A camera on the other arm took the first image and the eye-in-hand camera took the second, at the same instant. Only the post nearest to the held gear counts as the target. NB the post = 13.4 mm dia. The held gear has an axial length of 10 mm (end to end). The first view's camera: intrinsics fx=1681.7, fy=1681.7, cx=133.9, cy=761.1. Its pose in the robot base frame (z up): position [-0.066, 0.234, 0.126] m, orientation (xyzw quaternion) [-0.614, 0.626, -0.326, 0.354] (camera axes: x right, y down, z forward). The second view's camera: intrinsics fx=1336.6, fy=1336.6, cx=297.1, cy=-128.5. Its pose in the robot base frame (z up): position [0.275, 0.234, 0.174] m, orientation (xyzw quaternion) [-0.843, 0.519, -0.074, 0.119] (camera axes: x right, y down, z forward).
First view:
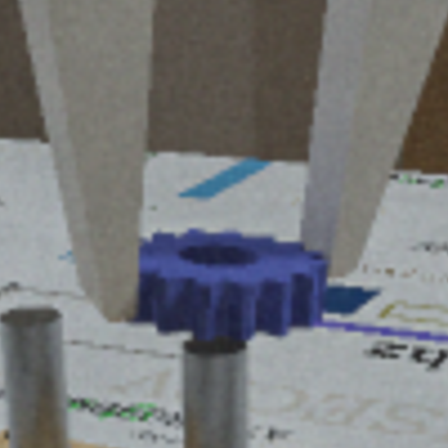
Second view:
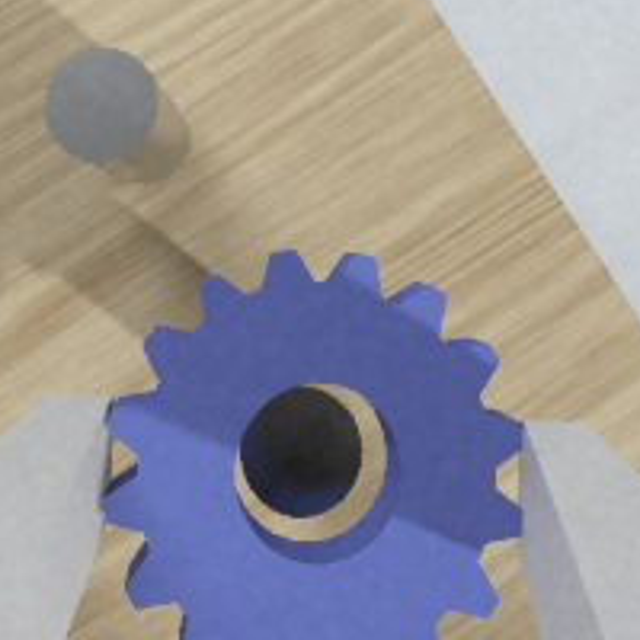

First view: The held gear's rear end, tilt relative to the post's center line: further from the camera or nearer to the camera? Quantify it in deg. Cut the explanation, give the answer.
2° further
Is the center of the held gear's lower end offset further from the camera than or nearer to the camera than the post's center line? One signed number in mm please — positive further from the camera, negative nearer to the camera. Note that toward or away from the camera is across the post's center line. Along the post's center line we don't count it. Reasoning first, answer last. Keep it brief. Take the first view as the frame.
Leading end at (216, 309), post at (214, 345)
Gap along the axis ≈ 6.9 mm
Pushed straight on, it lands at (217, 343)
Its miss has a component of 1.3 px further from the camera
Scale that way ≈ 1.67 px/mm
Offset = 1.3 / 1.67 = 0.8 mm
Answer: 0.8
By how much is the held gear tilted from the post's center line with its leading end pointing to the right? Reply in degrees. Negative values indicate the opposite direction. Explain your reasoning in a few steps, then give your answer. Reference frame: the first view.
Leading end at (216, 309)
10 mm back along its center line: (219, 257)
If it were straight, that would be at (215, 257)
The difference has a component of 3.8 px to the right
At about 5.22 px/mm, that's 3.8 / 5.22 = 0.7 mm
Its rear end leans asin(0.7 / 10) = 4° that way, so its leading end points to the left
Answer: -4
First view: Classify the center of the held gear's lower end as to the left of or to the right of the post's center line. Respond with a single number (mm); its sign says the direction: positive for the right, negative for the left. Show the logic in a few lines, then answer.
Leading end at (216, 309), post at (214, 345)
Gap along the axis ≈ 6.9 mm
Pushed straight on, it lands at (217, 343)
Its miss has a component of 2.5 px to the right
Scale that way ≈ 5.08 px/mm
Offset = 2.5 / 5.08 = 0.5 mm
Answer: 0.5
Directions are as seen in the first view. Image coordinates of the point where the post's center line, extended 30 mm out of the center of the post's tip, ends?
(211, 188)
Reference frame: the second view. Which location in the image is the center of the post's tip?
(301, 451)
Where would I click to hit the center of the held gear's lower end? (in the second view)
(309, 456)
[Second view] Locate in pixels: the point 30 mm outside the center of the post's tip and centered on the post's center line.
(302, 498)
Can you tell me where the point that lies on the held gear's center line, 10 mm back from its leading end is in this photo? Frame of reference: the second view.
(318, 471)
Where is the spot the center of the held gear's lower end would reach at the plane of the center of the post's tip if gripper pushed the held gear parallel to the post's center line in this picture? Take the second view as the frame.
(308, 447)
